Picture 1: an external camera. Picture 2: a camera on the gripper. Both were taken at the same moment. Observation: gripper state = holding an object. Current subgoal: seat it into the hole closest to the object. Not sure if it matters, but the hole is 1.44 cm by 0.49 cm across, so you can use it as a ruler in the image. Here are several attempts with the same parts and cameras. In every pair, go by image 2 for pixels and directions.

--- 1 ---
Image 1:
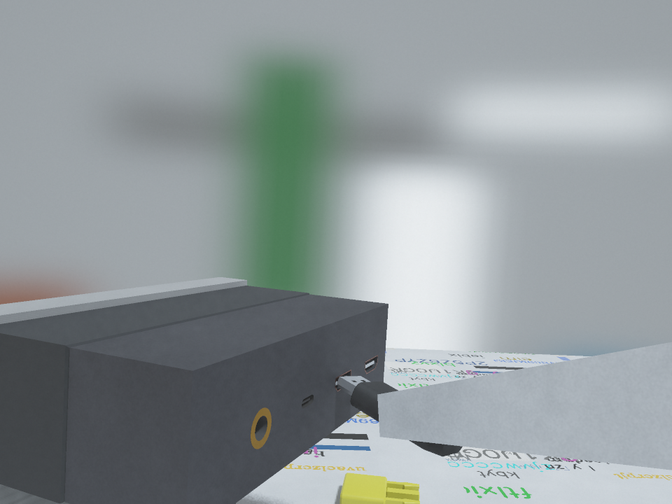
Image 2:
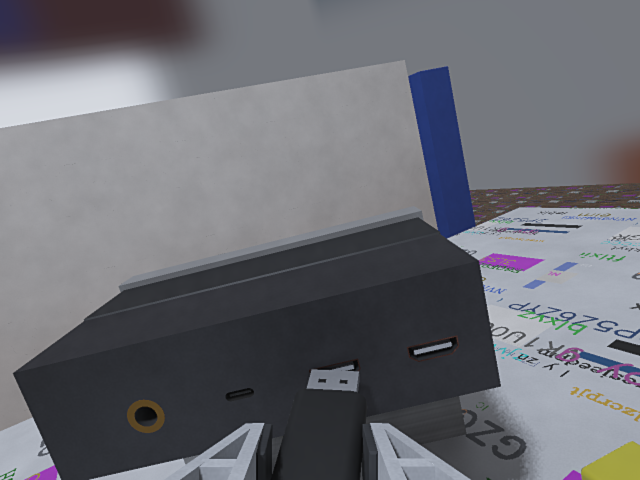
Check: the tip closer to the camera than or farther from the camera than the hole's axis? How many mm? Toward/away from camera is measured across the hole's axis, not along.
0.0 mm

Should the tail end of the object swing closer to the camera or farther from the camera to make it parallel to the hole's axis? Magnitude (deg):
16° closer

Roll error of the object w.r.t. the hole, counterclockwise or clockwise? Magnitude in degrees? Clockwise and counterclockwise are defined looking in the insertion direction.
8° clockwise
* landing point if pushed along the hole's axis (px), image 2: (335, 372)

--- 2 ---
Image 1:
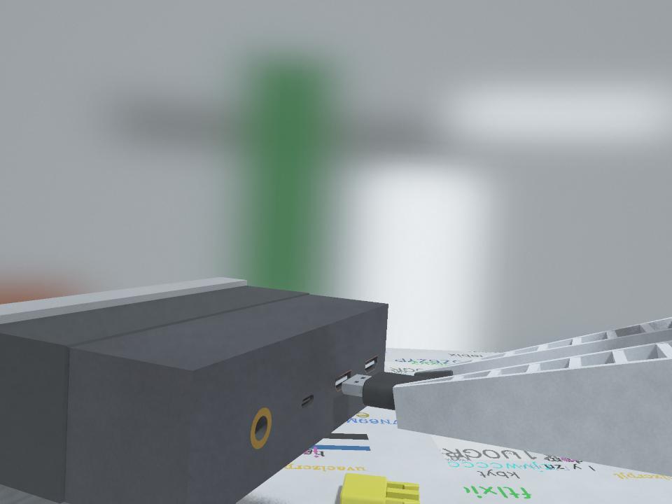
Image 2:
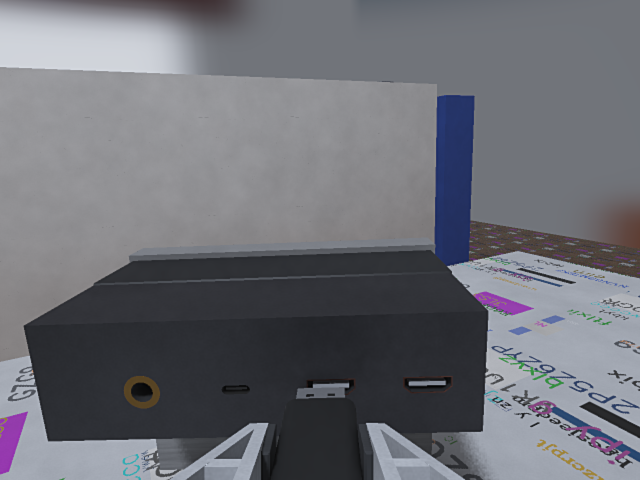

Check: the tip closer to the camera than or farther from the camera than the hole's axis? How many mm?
0.2 mm farther

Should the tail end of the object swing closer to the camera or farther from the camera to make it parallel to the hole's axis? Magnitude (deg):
2° farther

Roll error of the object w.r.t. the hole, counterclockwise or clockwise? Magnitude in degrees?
1° counterclockwise
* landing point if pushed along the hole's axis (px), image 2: (321, 387)

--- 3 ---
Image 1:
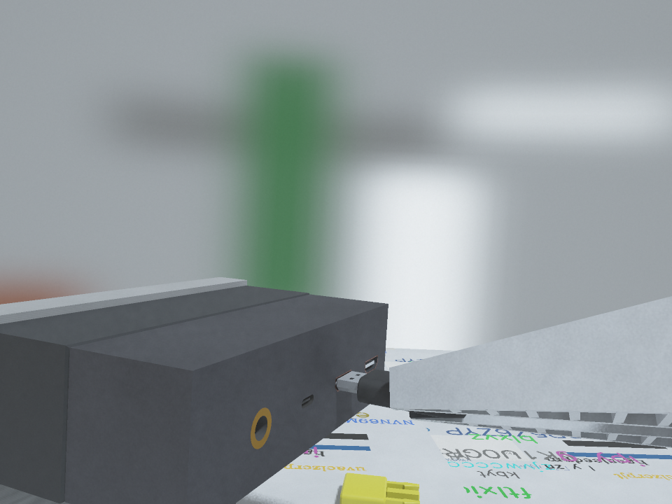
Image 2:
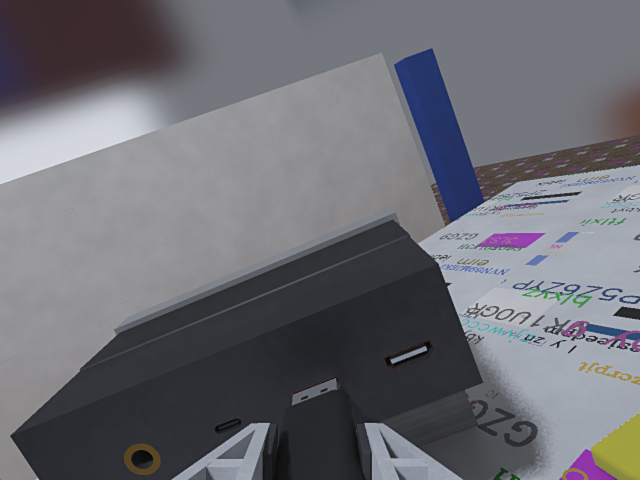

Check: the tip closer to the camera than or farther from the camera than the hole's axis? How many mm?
0.1 mm closer

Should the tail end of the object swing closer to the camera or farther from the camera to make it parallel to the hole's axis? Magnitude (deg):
0°

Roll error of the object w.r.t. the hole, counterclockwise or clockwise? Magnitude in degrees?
0°
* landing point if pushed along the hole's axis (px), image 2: (317, 391)
